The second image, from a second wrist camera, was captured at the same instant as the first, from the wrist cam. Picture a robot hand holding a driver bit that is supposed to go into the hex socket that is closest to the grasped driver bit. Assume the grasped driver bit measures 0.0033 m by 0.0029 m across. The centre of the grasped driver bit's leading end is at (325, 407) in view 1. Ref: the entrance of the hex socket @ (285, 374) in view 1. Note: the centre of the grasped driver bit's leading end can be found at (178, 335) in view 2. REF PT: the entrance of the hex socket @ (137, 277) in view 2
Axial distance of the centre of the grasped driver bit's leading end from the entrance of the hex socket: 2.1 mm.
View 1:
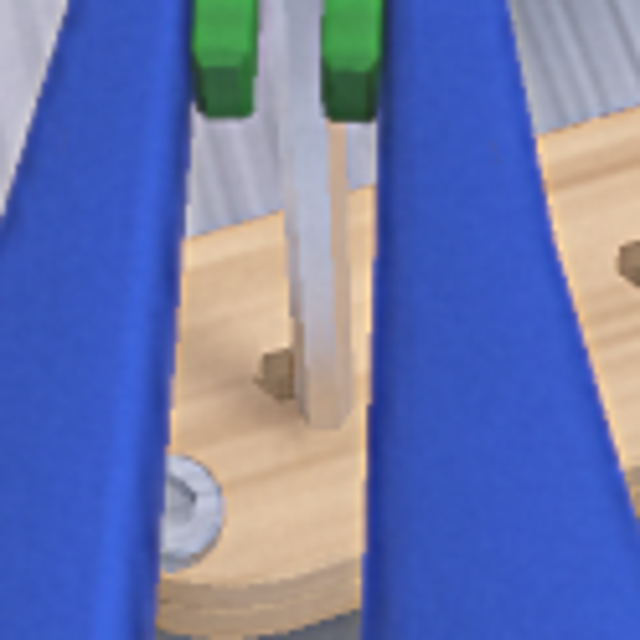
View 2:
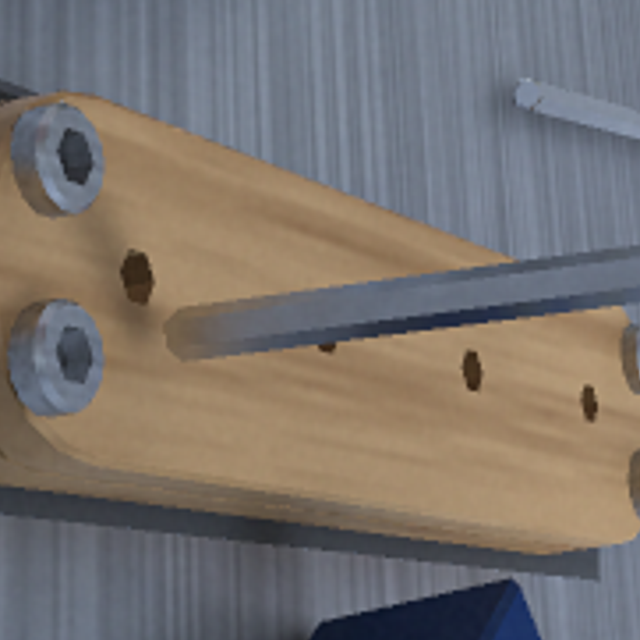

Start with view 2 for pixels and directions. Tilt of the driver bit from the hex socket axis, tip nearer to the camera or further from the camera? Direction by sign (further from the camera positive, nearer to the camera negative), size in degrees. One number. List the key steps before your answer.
If it were straight, the driver bit would be seen about 59° from end-on
It's seen about 54° from end-on
Its rear end leans 59 - 54 = 5° nearer to the camera, so its tip points further from the camera
=> 5
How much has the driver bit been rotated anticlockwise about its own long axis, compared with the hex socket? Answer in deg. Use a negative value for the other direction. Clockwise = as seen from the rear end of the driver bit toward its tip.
-23
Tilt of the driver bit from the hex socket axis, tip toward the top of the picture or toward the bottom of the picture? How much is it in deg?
up, 1°
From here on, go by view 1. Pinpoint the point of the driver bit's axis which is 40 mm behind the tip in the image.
(308, 66)
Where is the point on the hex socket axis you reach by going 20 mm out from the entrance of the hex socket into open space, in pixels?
(297, 197)
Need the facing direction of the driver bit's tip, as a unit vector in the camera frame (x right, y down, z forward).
[0.03, 0.62, 0.79]
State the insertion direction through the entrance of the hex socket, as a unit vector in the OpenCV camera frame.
[-0.03, 0.67, 0.74]
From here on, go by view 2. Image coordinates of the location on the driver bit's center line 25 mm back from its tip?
(541, 286)
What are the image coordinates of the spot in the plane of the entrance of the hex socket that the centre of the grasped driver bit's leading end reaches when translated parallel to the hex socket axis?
(147, 340)
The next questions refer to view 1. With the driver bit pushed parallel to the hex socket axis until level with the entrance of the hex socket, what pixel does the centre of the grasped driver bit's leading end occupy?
(323, 425)
